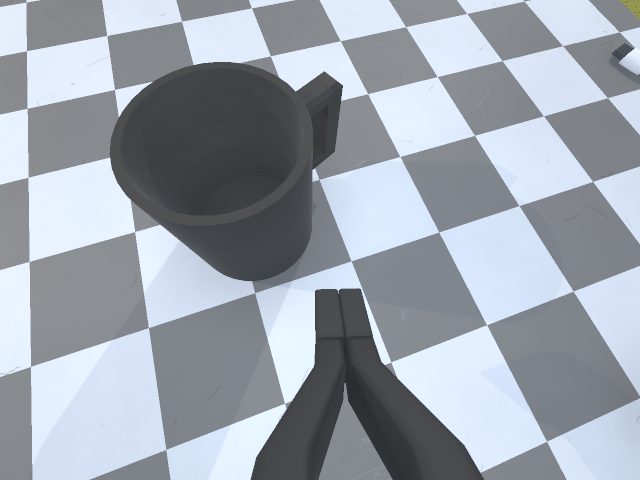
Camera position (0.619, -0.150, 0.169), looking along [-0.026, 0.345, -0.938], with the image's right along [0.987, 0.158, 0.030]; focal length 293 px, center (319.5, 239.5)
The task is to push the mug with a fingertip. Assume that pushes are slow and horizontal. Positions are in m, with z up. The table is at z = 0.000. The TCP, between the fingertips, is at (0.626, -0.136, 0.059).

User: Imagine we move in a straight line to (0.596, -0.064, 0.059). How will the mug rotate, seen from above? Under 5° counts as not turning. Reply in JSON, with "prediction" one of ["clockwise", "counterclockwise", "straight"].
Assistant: {"prediction": "counterclockwise"}

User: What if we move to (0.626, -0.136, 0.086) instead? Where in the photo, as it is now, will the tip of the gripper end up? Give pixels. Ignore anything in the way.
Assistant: (344, 301)

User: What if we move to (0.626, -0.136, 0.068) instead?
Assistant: (339, 309)

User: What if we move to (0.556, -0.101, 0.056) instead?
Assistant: (183, 202)

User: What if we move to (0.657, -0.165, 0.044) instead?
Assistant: (404, 408)

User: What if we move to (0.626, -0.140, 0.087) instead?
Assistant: (343, 314)

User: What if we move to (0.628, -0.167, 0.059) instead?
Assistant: (330, 407)

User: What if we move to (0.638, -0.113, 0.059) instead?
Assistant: (373, 257)

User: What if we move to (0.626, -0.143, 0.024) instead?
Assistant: (328, 335)
